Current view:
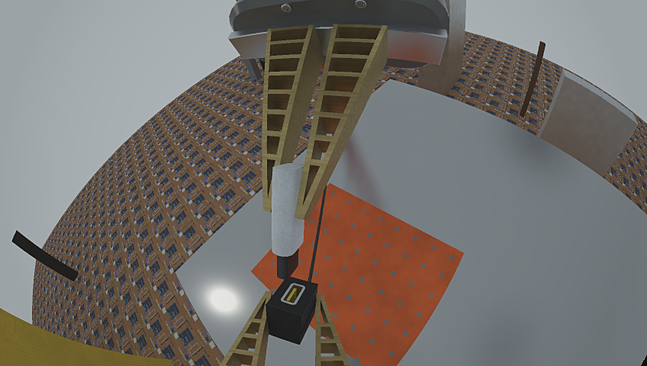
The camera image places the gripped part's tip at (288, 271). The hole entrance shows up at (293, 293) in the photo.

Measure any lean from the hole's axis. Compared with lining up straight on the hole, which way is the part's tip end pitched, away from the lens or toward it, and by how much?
Toward the lens, 3°

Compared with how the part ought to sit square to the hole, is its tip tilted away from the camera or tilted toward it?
Toward it

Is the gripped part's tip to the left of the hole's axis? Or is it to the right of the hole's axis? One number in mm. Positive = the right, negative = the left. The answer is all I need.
-2.7

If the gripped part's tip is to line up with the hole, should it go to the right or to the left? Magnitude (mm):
2.7 mm right

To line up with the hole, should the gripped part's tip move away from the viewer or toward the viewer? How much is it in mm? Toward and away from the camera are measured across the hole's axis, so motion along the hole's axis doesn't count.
5.0 mm away

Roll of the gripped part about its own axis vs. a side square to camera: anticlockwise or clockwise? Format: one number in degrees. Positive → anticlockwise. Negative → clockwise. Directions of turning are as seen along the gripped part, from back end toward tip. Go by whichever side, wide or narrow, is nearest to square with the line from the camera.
-23
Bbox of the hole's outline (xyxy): [283, 284, 303, 303]
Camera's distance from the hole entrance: 11.3 cm
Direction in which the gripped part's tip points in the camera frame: [-0.06, 0.98, 0.19]
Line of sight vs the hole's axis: 48°
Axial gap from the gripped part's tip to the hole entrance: 16.8 mm
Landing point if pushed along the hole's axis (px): (287, 300)
